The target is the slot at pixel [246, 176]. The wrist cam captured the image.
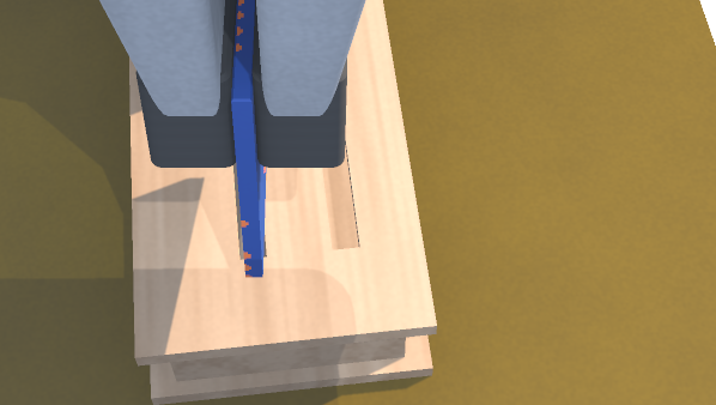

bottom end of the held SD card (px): (257, 199)
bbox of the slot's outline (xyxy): [227, 98, 266, 259]
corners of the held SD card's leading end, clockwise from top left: (252, 127), (267, 127), (263, 278), (245, 278)
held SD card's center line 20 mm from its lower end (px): (250, 92)
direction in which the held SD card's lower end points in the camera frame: [0.00, 0.61, 0.79]
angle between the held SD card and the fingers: 1°
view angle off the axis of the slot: 33°
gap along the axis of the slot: 7 mm
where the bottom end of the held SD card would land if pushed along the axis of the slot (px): (261, 225)
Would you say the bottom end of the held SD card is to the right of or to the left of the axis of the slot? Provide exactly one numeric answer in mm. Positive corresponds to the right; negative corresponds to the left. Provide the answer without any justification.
1
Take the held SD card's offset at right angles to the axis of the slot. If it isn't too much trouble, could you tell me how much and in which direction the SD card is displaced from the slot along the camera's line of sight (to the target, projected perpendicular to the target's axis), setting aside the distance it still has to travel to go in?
8 mm toward the camera
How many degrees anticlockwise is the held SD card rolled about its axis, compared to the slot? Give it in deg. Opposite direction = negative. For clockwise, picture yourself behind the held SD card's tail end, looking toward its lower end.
-5
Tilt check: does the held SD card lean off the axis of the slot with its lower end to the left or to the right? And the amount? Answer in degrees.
3° left
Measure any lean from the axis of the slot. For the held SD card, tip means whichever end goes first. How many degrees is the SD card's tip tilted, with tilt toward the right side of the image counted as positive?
-3°
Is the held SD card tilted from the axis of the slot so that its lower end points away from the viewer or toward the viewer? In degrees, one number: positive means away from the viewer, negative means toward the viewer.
-5
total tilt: 6°
